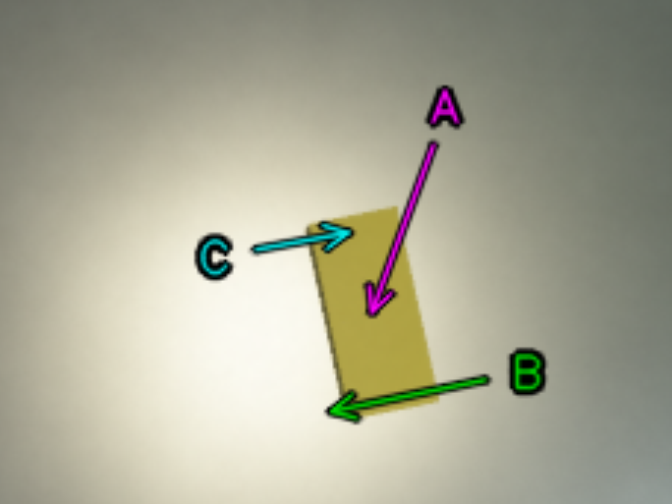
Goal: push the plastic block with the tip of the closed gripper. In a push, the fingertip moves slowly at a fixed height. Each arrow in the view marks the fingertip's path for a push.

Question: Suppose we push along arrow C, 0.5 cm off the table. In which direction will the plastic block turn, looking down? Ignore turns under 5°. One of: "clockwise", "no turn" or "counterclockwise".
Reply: clockwise
